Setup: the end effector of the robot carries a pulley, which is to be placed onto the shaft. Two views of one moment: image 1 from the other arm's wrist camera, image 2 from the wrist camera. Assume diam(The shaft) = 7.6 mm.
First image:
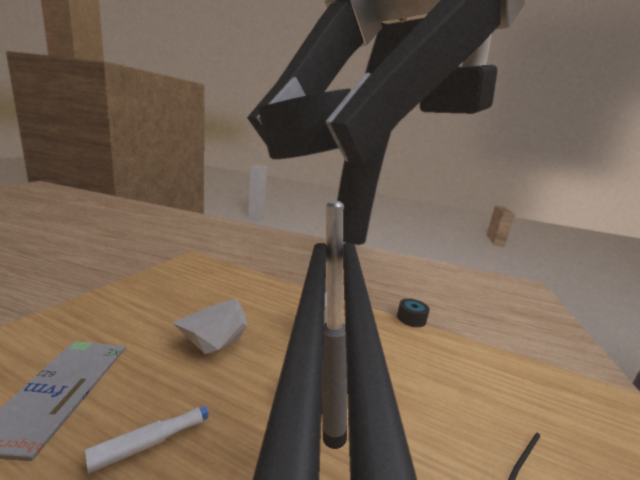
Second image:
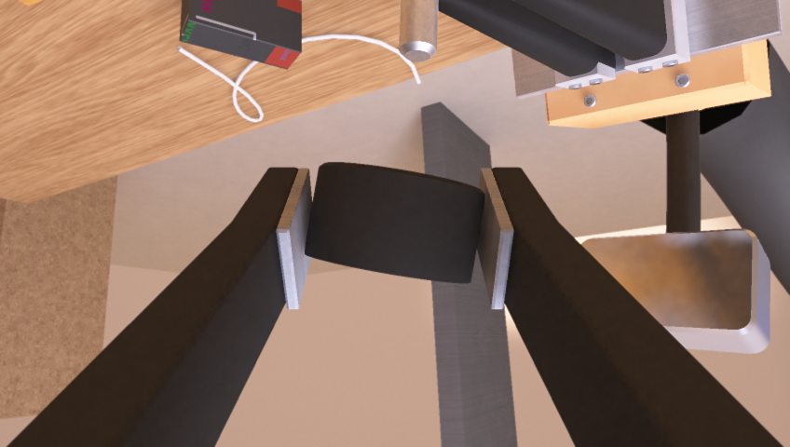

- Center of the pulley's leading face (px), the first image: [314, 149]
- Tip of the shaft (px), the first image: [334, 202]
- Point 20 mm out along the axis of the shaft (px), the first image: [334, 155]
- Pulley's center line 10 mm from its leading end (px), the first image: [309, 123]
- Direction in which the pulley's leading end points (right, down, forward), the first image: [0.19, 0.92, 0.34]
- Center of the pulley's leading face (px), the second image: [402, 179]
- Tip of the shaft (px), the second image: [417, 56]
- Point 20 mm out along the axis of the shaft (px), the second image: [413, 153]
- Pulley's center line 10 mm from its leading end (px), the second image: [394, 225]
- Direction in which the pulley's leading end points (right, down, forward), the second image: [0.17, -0.99, 0.01]
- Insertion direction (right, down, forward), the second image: [0.05, -0.99, 0.14]
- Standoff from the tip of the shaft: 22.9 mm
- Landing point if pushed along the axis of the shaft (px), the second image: [407, 76]
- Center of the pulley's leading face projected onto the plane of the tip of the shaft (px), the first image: [315, 205]

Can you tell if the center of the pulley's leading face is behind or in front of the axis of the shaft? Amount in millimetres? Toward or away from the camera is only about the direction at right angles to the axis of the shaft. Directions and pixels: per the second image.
10.0 mm behind

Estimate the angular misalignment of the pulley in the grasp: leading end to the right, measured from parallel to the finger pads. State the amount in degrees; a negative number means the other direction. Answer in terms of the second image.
+9.8

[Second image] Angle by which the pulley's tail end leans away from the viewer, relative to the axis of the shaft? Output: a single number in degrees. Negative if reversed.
+7.0

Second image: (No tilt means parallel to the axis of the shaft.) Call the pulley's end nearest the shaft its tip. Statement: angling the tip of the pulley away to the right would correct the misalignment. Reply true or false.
false
